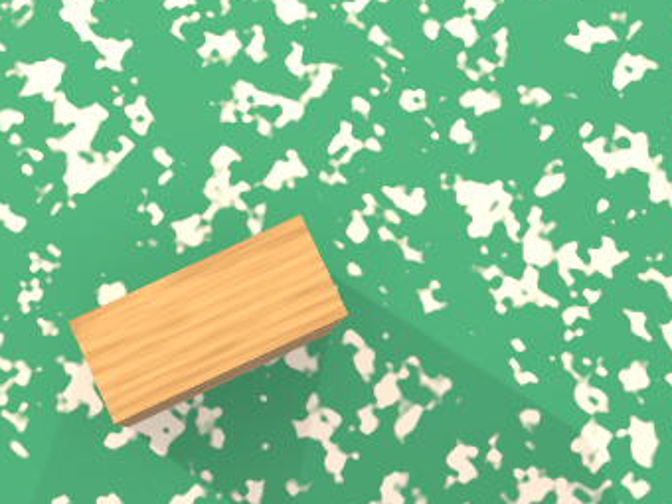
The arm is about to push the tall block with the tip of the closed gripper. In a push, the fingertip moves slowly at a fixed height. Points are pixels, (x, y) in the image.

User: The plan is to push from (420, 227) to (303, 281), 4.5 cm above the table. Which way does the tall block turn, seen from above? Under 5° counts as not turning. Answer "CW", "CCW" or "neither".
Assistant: neither
